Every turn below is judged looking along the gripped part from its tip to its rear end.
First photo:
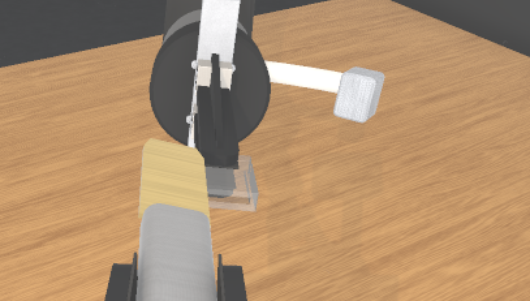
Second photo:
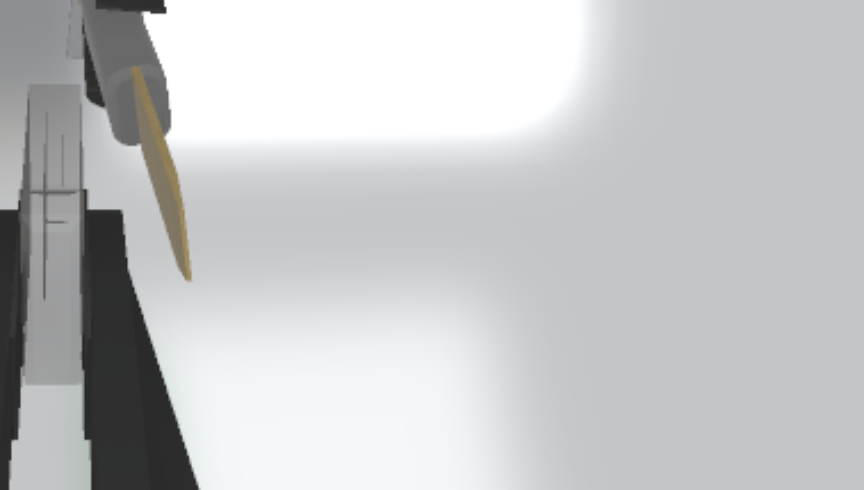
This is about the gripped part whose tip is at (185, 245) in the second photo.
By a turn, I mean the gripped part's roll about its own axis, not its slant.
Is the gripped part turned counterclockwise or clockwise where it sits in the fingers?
Counterclockwise
